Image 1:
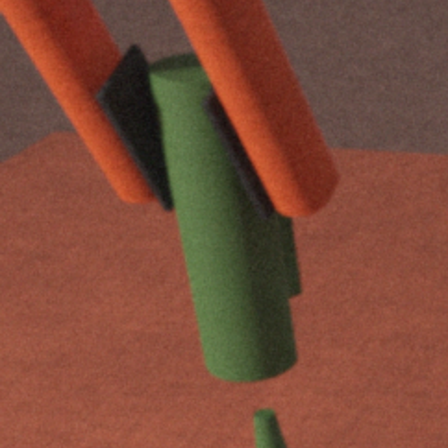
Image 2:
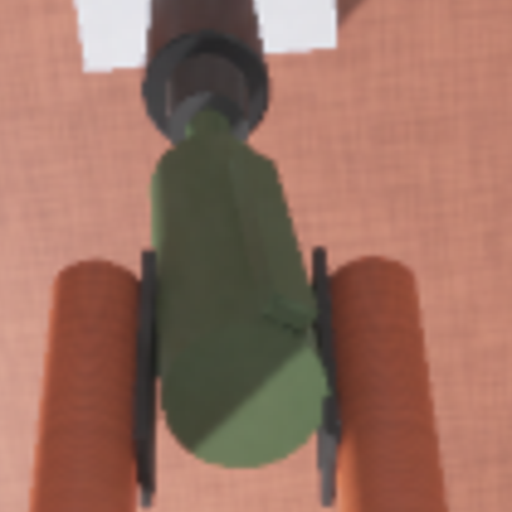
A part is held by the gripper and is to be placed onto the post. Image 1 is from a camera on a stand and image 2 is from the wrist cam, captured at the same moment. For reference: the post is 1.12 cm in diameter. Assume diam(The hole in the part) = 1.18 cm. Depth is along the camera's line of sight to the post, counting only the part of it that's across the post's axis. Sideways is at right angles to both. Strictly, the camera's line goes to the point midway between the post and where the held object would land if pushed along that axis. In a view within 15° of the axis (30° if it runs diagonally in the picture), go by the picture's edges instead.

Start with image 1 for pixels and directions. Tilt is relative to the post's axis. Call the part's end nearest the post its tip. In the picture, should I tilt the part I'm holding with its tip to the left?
No

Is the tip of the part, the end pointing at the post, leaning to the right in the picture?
No
